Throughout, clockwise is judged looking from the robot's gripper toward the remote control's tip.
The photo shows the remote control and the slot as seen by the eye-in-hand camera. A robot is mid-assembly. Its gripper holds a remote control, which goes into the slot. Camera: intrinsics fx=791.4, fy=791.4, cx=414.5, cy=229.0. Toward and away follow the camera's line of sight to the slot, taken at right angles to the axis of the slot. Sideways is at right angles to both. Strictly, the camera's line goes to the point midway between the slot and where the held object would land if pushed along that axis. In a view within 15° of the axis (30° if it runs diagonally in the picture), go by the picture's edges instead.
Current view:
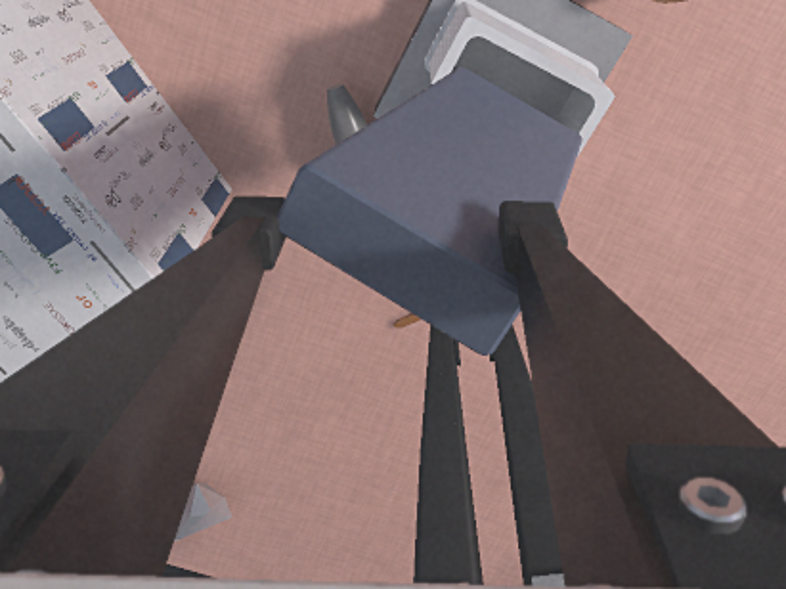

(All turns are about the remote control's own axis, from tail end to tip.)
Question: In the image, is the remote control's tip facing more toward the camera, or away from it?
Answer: Away
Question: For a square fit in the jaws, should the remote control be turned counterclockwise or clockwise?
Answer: Counterclockwise
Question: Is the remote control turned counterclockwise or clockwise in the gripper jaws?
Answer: Clockwise
